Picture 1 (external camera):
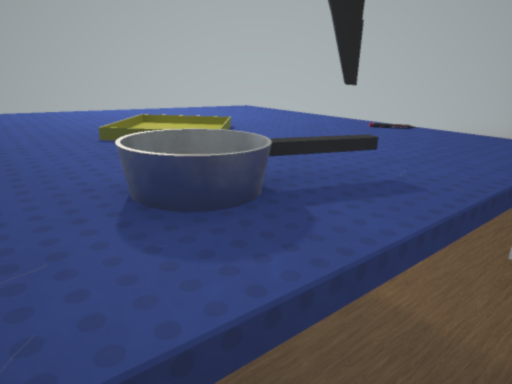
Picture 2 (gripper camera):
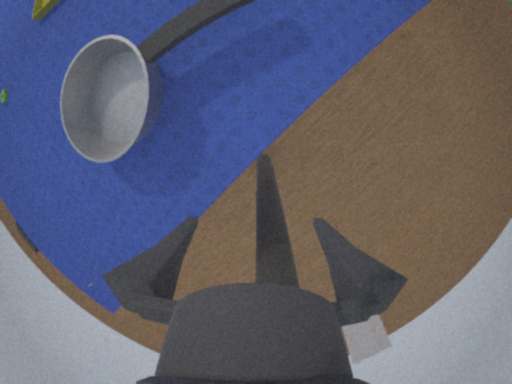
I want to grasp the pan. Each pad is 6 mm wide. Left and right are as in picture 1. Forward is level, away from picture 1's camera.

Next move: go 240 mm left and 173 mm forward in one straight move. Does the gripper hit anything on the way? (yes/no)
no
